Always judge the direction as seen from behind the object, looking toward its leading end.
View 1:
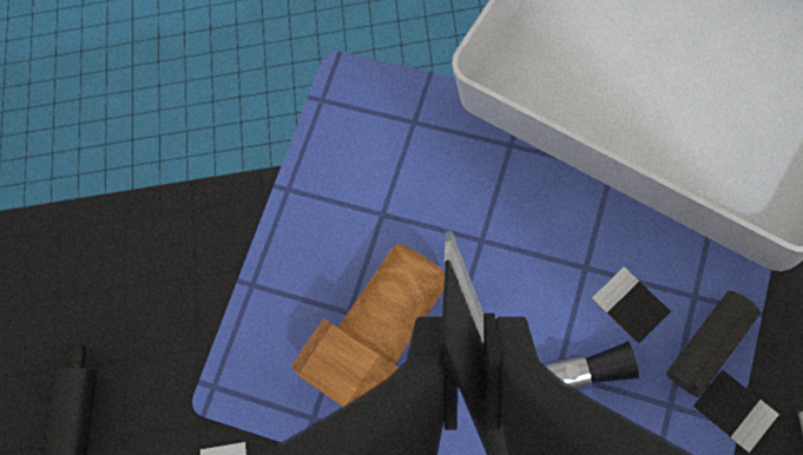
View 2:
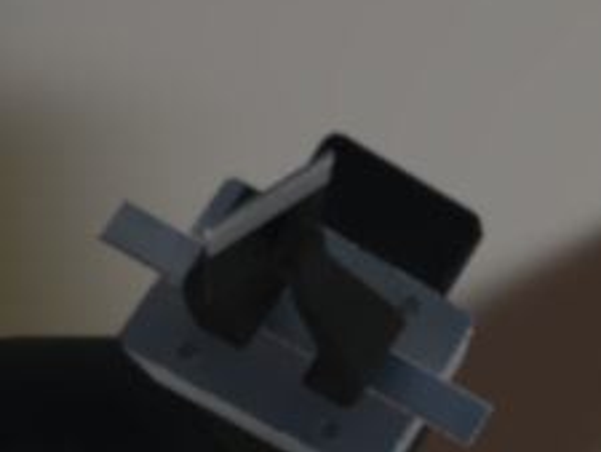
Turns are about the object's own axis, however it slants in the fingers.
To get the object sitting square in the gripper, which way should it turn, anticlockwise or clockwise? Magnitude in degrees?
clockwise, 19.5 deg

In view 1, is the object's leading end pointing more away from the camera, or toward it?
away
